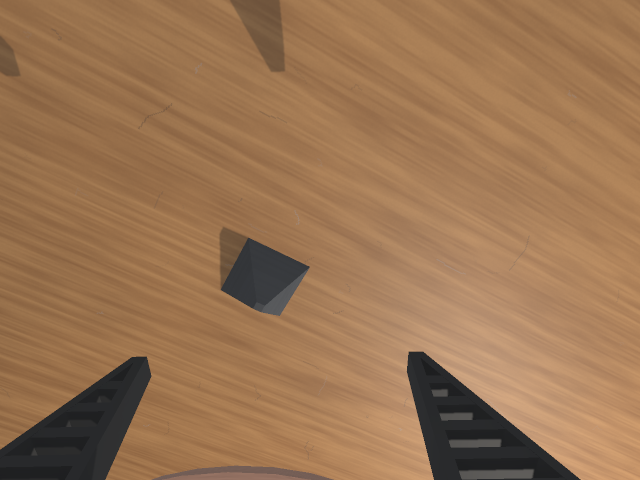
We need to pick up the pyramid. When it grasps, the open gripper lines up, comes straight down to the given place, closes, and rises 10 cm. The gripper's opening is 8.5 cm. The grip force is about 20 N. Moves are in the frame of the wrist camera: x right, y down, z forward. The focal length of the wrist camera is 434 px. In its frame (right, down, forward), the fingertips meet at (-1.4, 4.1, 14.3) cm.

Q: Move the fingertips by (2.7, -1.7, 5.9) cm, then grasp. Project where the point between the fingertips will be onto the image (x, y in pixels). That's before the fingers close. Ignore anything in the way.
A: (348, 290)

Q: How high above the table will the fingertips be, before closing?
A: 1.5 cm

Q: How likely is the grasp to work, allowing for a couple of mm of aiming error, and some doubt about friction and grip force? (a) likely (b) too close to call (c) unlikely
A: c
